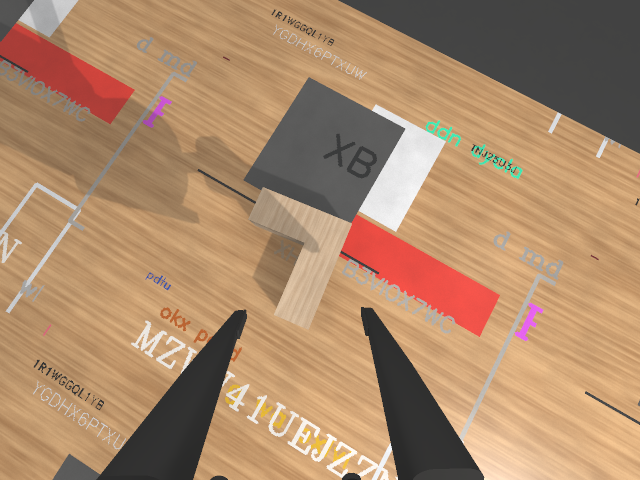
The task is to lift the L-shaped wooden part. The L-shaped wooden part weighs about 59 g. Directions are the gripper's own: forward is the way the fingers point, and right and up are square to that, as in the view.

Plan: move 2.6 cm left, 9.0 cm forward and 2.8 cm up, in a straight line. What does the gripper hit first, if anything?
The L-shaped wooden part

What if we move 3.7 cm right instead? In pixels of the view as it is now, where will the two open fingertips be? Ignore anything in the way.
(309, 312) and (423, 309)

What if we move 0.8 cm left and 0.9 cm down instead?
(234, 326) and (346, 324)

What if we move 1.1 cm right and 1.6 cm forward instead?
(269, 298) and (375, 295)

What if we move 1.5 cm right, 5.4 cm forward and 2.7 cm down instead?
(284, 300) and (369, 298)

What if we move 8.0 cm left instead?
(110, 316) and (224, 314)

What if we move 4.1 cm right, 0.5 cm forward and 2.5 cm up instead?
(316, 270) and (433, 267)

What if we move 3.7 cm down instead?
(253, 362) and (358, 360)

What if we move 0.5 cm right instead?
(255, 313) and (369, 310)
